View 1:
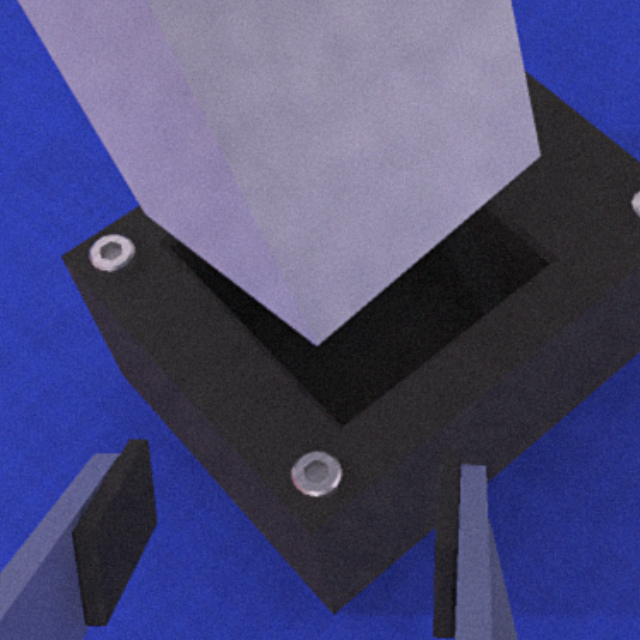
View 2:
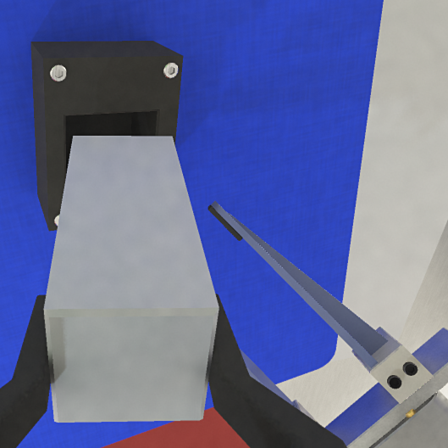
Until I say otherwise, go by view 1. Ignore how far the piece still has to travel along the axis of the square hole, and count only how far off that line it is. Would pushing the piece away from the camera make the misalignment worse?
No
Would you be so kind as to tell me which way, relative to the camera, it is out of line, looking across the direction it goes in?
Toward the camera
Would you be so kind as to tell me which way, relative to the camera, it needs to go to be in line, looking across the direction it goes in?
Away from the camera
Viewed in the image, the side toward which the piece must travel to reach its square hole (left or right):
Right
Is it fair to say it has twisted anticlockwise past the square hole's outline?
Yes
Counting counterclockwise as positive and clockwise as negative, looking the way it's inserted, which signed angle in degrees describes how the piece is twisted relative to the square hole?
2°
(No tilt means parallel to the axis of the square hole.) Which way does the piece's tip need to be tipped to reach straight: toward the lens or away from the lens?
Away from the lens, by 11°.
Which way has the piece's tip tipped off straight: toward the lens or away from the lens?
Toward the lens, by 11°.
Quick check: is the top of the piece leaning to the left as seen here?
Yes.
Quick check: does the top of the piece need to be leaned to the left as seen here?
No.
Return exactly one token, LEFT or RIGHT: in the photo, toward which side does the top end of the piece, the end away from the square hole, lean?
LEFT
